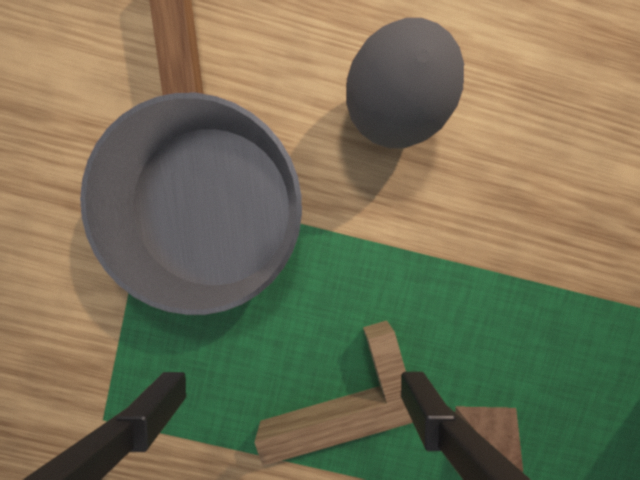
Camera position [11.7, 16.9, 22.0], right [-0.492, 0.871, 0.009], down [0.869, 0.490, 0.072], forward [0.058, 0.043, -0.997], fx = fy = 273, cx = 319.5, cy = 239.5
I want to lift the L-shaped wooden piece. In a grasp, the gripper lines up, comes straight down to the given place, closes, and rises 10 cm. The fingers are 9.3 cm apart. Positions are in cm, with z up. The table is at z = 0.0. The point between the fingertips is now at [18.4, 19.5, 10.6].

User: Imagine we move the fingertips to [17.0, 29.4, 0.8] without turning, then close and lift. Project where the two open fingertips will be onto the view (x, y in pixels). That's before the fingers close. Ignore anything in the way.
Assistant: [363, 354] and [478, 354]

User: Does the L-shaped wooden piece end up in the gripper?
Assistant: Yes

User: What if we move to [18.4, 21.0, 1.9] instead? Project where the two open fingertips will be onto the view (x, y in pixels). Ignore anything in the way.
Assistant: [258, 324] and [382, 324]

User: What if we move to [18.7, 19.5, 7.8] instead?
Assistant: [209, 357] and [382, 357]

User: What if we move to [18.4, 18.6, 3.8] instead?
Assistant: [221, 318] and [358, 318]

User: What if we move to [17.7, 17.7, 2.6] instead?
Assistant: [222, 298] and [351, 298]
